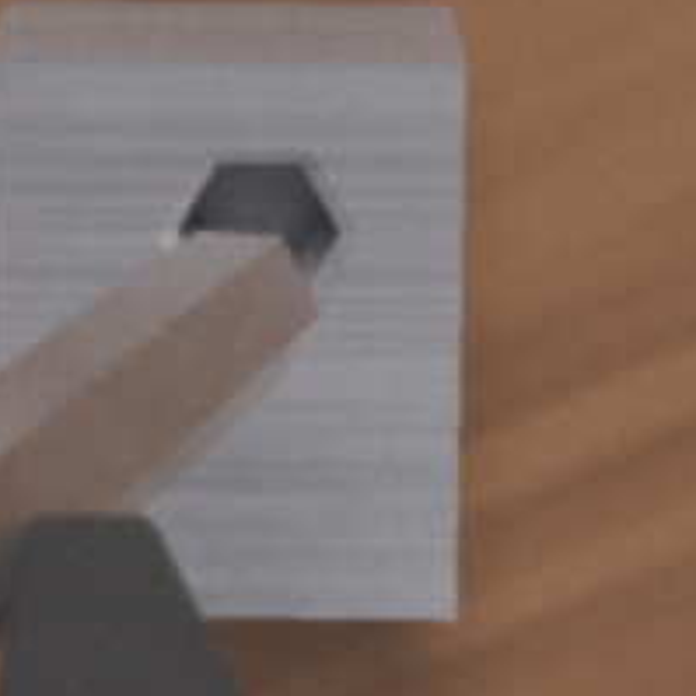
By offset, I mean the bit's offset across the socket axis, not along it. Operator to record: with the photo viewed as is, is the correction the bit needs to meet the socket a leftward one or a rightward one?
Rightward

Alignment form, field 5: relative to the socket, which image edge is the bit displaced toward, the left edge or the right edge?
Left edge

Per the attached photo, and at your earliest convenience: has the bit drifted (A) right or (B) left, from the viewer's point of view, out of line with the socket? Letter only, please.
B

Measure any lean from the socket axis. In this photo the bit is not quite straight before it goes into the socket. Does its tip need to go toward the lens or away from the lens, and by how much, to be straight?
Toward the lens, 3.7°

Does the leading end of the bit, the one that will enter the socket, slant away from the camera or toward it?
away

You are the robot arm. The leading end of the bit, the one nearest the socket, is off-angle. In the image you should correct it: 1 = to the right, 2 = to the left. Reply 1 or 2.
2

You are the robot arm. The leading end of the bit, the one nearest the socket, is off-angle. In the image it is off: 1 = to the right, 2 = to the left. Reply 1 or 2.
1

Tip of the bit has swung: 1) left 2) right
2

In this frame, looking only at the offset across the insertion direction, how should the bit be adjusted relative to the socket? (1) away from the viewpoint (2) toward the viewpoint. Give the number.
1

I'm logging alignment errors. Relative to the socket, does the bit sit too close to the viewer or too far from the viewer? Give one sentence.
It sits too close to the viewer.

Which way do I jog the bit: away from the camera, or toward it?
away
